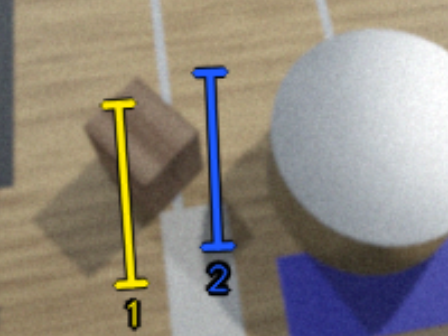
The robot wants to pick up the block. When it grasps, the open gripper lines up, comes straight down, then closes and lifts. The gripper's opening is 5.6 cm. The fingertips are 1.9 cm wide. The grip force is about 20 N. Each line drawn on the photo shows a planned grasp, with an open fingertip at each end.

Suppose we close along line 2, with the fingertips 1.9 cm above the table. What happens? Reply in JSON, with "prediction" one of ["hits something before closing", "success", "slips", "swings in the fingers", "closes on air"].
{"prediction": "slips"}
